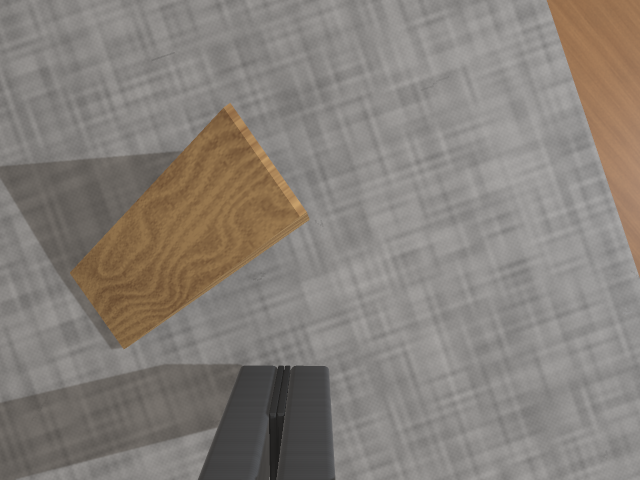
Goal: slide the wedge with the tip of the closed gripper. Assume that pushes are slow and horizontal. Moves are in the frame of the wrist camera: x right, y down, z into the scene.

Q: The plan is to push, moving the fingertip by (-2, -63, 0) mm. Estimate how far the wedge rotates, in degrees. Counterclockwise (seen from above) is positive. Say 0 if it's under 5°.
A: 29
